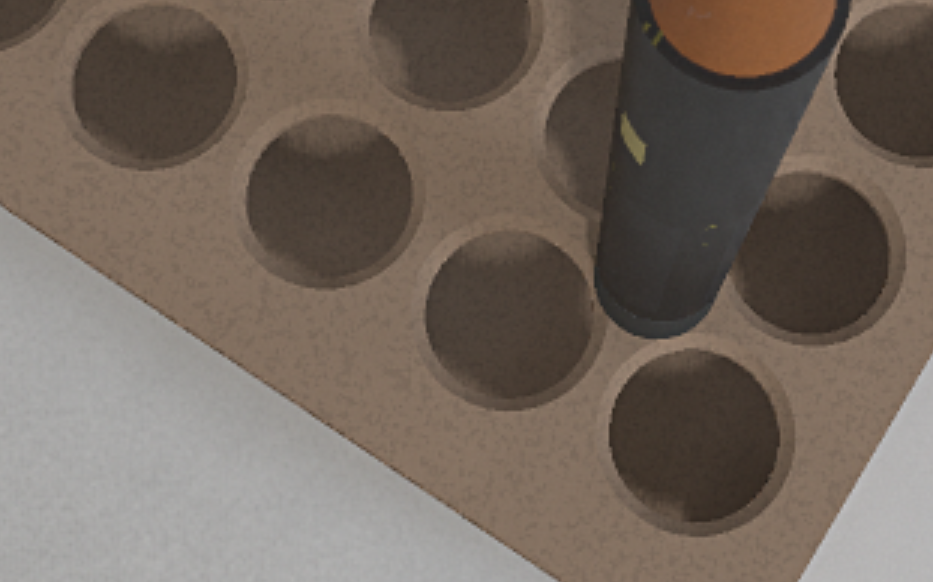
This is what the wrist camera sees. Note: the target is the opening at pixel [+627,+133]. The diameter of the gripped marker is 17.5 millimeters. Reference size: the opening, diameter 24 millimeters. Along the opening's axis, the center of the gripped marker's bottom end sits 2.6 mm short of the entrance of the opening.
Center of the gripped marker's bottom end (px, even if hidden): (655, 279)
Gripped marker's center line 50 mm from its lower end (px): (682, 188)
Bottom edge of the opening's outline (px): (628, 214)
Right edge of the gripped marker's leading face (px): (710, 279)
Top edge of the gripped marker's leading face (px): (655, 225)
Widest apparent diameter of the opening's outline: 165 px
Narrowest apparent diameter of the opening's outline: 159 px
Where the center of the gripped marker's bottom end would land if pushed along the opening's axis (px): (654, 282)
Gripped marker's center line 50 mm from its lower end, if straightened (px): (692, 206)
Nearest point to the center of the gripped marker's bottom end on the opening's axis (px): (628, 128)

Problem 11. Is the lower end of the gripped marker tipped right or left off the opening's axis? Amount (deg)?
Right, 1°

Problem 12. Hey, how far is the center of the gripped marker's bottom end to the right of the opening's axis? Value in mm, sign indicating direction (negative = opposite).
3.6

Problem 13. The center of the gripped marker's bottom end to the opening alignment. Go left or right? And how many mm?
Left, 3.6 mm

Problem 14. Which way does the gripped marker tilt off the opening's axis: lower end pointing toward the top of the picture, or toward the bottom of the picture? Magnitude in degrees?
Down, 2°

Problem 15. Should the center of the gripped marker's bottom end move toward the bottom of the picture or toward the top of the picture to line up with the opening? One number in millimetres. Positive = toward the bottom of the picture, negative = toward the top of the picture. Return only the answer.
-21.7

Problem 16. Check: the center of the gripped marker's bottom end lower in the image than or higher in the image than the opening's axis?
Lower
